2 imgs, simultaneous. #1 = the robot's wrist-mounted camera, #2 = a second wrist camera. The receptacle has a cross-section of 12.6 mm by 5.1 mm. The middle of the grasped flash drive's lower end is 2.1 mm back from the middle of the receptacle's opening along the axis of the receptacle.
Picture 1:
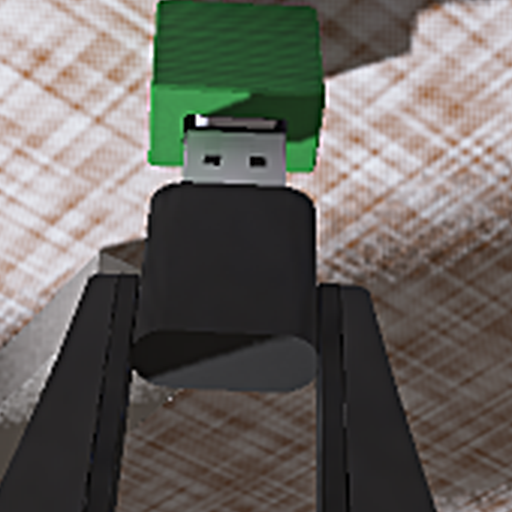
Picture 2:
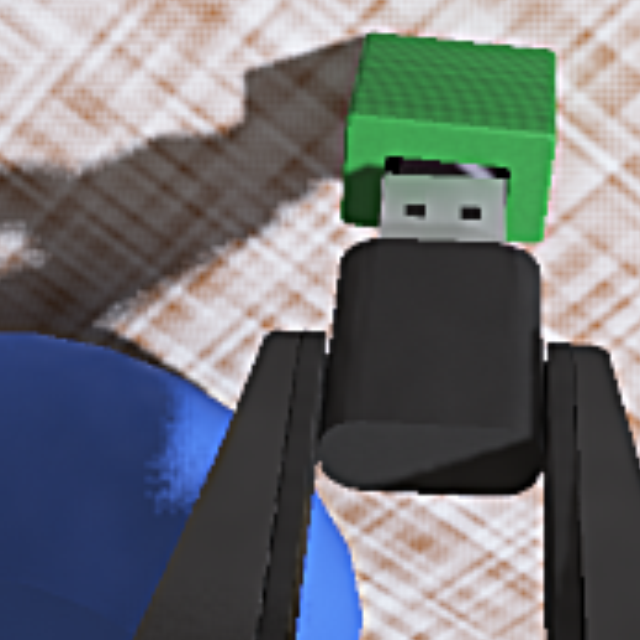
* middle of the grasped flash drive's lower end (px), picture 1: (235, 145)
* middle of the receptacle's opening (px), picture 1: (235, 132)
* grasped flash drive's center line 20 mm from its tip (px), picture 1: (230, 259)
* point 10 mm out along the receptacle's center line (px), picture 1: (235, 190)
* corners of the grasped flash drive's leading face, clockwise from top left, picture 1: (186, 128), (286, 133), (284, 162), (185, 158)
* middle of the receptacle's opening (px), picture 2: (445, 182)
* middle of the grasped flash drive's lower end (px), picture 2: (444, 192)
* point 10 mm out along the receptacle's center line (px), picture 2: (439, 241)
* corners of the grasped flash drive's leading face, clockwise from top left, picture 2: (383, 171), (505, 177), (503, 213), (383, 207)
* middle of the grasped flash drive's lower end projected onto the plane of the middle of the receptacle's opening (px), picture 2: (445, 180)
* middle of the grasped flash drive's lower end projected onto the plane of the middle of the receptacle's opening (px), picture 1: (235, 133)

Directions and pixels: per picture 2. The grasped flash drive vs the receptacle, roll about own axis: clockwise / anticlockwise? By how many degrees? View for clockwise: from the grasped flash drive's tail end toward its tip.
2.1° anticlockwise

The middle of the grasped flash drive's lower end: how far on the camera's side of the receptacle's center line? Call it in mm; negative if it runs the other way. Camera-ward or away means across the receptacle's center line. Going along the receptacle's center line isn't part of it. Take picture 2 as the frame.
0

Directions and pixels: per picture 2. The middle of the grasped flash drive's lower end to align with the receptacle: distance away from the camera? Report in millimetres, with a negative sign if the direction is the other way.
0

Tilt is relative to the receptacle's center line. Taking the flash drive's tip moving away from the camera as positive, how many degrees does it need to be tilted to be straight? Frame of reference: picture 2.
4.5°

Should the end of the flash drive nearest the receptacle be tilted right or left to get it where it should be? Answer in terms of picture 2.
right

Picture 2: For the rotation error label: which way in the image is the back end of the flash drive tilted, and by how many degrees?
Right, 2.5°
